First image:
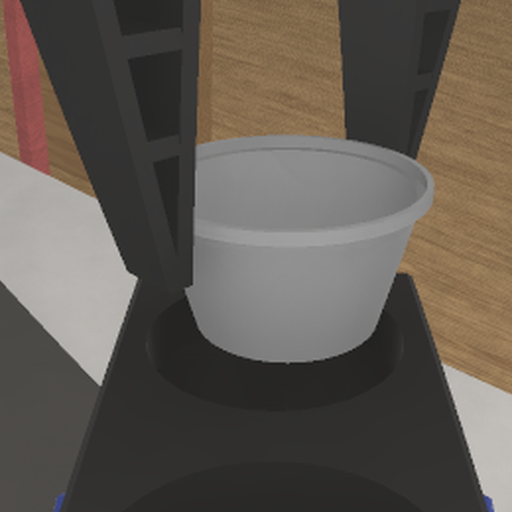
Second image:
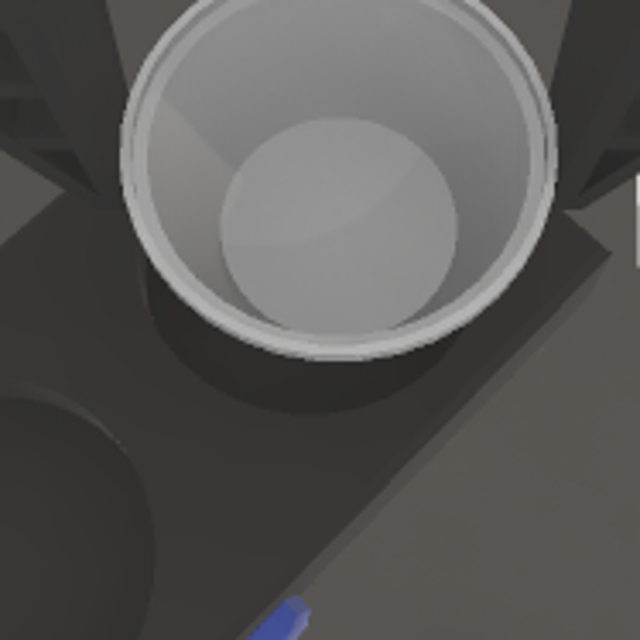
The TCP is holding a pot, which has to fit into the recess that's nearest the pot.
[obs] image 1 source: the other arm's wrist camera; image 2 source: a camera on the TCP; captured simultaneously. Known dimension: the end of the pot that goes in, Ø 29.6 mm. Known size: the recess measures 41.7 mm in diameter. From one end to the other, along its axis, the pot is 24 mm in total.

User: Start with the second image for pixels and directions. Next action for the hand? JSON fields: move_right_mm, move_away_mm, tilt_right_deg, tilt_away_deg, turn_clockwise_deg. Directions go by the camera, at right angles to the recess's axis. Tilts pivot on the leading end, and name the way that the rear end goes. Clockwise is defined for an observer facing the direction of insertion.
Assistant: {"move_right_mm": -3.3, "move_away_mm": -0.5, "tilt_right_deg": 0, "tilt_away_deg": 0, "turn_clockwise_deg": 0}

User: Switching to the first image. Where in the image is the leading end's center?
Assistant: (286, 314)

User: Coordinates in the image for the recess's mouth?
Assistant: (275, 336)

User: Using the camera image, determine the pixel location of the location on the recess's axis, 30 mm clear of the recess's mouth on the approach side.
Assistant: (275, 158)

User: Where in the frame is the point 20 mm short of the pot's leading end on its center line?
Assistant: (287, 199)

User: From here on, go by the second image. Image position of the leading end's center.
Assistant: (338, 227)

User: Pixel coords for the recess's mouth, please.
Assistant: (310, 240)

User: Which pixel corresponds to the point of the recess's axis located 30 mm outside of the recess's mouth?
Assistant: (305, 133)

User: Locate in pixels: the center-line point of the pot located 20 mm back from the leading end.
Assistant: (338, 158)

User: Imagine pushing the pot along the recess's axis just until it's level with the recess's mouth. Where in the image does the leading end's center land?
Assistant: (338, 235)

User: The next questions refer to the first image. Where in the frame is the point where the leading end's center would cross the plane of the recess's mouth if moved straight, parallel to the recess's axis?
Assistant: (286, 327)
